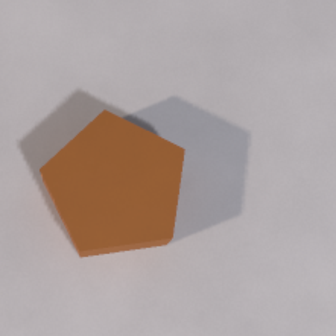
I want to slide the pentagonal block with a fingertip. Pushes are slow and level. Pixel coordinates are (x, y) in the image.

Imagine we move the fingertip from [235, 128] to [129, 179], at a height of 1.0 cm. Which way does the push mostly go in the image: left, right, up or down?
left

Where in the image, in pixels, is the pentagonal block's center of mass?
[115, 187]

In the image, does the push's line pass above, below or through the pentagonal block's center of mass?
Through it

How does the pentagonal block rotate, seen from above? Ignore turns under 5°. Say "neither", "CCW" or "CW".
neither
